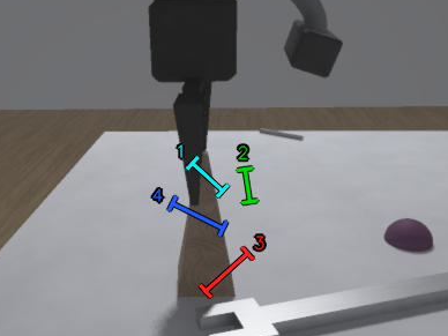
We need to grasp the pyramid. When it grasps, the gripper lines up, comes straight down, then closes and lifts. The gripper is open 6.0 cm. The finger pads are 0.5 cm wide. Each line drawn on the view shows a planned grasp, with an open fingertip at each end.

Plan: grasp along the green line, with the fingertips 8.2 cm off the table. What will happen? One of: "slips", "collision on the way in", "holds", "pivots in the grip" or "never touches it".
never touches it
